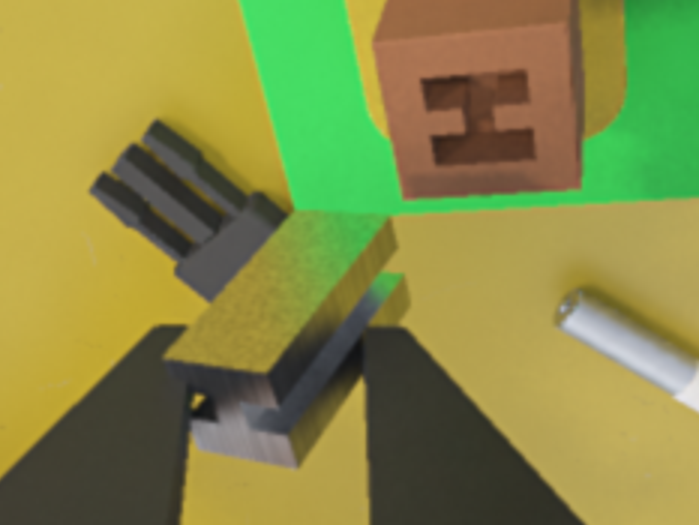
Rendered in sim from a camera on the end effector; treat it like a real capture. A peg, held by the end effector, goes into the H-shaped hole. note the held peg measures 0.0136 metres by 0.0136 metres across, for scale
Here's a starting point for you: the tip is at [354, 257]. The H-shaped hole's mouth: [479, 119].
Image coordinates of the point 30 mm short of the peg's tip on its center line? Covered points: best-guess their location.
[234, 408]
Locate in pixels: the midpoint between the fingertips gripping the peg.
[280, 340]
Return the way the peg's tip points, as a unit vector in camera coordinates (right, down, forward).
[0.46, -0.57, 0.68]
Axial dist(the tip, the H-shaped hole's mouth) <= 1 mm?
No
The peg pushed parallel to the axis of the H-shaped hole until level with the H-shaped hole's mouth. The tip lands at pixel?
[377, 175]
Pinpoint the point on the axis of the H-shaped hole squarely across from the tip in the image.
[465, 200]
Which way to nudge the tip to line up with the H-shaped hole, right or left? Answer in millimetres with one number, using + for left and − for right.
-12
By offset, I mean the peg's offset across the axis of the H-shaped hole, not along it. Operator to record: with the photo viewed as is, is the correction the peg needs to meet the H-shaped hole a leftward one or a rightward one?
Rightward
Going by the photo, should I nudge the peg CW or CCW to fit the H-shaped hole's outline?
Nudge it 3.0° CW.
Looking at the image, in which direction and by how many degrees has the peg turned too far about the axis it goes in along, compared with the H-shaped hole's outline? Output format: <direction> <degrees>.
counterclockwise 3.0
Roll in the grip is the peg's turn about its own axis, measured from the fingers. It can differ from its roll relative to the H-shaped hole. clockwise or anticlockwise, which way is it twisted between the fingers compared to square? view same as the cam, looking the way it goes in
anticlockwise
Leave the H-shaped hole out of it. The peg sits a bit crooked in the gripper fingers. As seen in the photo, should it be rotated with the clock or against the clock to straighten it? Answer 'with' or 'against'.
with
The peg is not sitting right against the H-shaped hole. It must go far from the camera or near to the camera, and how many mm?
Near to the camera, by 12 mm.
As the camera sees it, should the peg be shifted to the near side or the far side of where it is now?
the near side
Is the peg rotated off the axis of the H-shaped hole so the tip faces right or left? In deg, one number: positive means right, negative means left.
15.7
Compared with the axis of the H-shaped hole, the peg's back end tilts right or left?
Left
